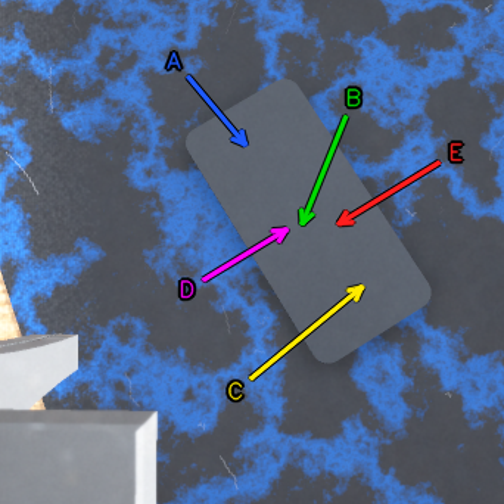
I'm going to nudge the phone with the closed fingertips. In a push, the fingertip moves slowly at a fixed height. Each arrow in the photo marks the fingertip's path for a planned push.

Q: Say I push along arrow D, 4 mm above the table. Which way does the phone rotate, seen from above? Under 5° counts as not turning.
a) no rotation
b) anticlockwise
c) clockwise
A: a
